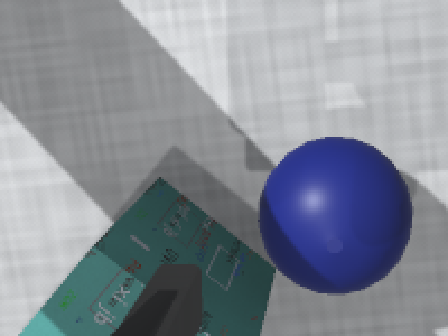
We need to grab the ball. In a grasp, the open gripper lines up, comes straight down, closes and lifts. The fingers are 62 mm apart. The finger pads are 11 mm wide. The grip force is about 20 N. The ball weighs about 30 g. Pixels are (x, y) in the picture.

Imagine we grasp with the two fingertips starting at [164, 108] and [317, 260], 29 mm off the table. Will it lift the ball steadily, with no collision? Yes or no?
No
